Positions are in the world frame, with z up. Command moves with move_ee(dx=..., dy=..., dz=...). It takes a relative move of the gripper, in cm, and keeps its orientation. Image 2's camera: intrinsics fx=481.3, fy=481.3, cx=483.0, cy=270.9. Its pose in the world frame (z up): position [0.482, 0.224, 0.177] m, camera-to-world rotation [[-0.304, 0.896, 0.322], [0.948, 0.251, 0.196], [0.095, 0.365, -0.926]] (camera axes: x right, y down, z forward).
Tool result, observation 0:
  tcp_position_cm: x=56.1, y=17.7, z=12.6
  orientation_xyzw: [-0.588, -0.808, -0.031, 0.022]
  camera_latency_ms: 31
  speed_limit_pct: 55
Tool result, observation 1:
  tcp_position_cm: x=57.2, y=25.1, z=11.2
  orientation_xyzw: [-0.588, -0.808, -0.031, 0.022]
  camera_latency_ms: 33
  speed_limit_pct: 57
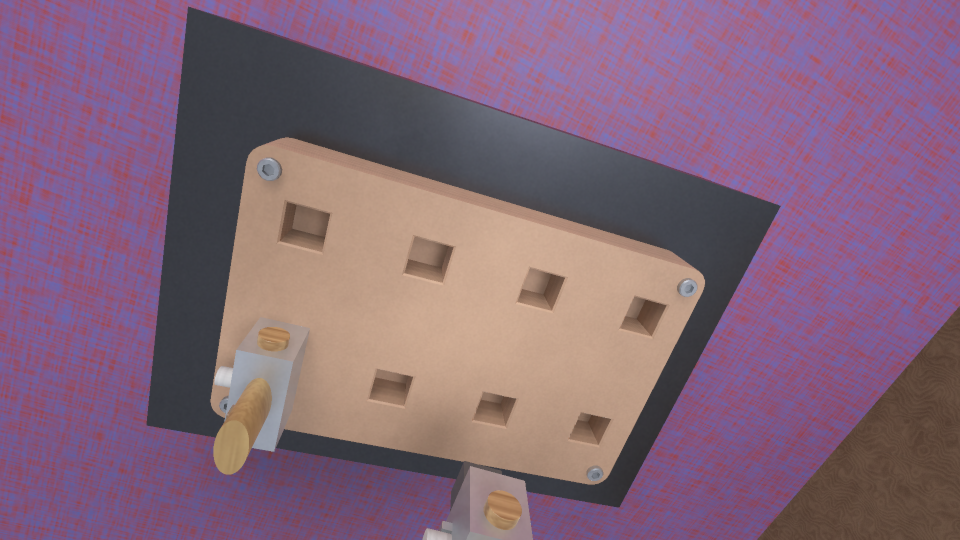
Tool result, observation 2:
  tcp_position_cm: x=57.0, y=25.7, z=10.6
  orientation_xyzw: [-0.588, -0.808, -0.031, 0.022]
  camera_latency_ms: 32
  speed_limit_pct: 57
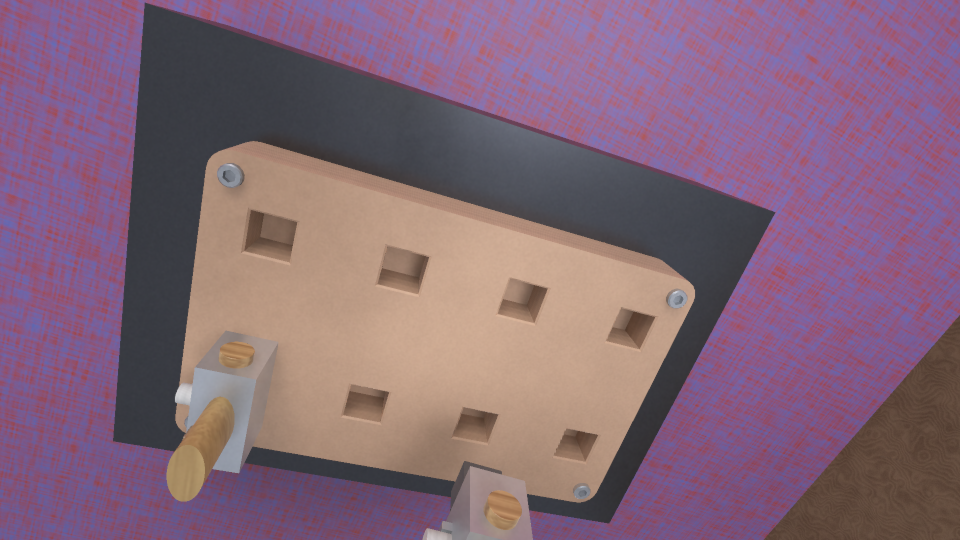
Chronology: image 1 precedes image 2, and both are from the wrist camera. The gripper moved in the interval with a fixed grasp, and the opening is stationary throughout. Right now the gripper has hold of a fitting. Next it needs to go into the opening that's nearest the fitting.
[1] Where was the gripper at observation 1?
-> x=57.2, y=25.1, z=11.2
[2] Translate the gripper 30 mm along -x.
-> move_ee(dx=-3.0, dy=0.0, dz=0.0)
